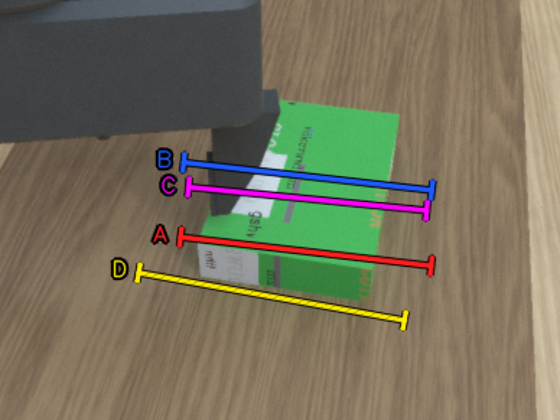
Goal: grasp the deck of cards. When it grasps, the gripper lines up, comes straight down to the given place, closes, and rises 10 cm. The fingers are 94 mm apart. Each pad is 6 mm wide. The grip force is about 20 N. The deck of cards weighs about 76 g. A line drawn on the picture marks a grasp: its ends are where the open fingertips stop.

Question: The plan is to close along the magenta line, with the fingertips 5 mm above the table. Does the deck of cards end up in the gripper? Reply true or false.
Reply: true
